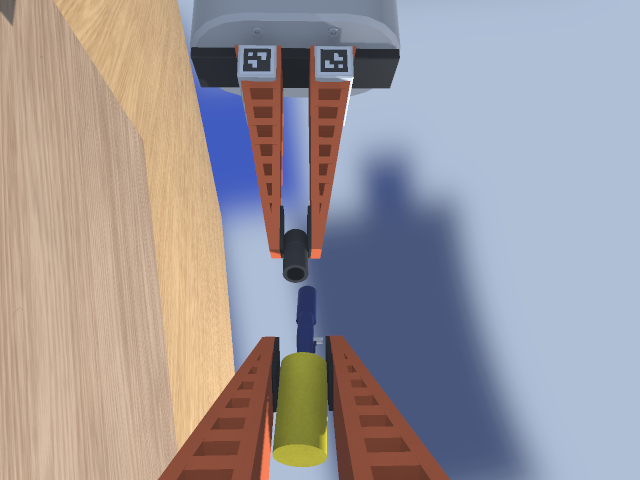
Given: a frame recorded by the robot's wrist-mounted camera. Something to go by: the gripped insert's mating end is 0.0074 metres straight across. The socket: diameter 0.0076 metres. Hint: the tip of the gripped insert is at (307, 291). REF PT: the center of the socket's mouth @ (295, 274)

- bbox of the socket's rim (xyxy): [286, 267, 304, 280]
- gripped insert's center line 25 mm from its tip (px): (305, 346)
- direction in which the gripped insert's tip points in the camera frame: [0.04, -0.66, 0.75]
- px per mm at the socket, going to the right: 2.5
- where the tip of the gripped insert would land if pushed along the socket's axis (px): (307, 273)

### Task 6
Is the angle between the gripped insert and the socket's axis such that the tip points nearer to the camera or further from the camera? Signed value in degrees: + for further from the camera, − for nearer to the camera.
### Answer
0

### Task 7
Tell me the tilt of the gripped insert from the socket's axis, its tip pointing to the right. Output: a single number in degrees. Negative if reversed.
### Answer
+3

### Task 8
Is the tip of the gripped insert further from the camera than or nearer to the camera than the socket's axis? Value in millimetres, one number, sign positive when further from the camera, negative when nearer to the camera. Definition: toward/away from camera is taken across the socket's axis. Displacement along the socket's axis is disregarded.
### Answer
-0.6
